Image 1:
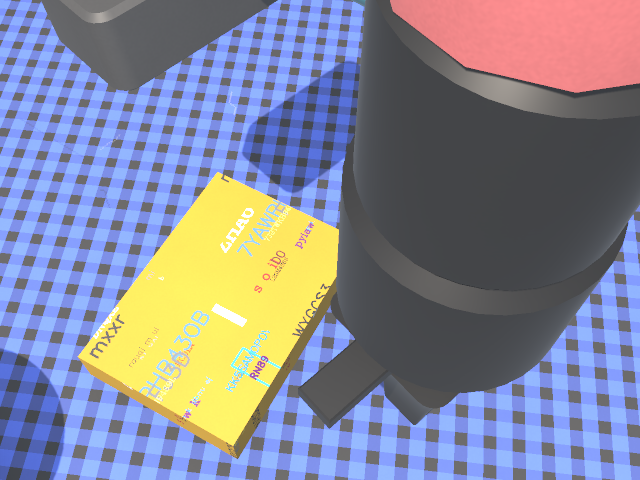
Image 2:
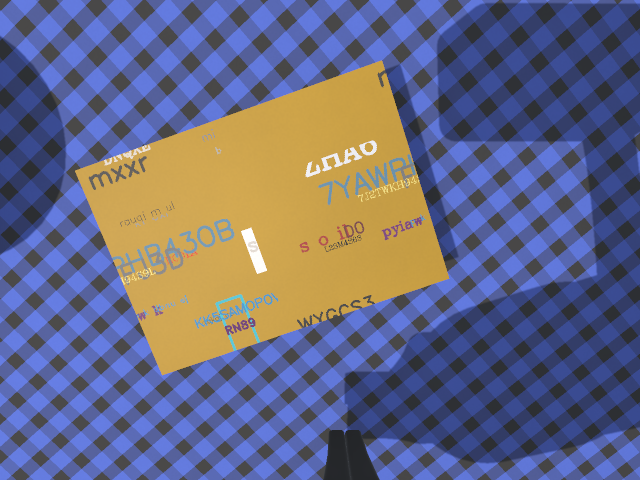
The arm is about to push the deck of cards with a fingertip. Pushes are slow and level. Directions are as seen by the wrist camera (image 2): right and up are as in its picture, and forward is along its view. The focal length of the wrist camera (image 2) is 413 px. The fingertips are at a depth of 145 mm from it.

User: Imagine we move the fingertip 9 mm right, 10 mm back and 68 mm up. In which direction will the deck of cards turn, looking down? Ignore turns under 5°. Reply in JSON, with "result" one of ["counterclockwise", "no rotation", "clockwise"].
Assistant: {"result": "counterclockwise"}

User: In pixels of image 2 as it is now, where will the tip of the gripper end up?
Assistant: (373, 257)

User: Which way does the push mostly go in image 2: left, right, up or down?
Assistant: up

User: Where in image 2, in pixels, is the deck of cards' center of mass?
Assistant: (269, 222)

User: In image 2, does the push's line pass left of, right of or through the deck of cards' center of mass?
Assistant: Right of it
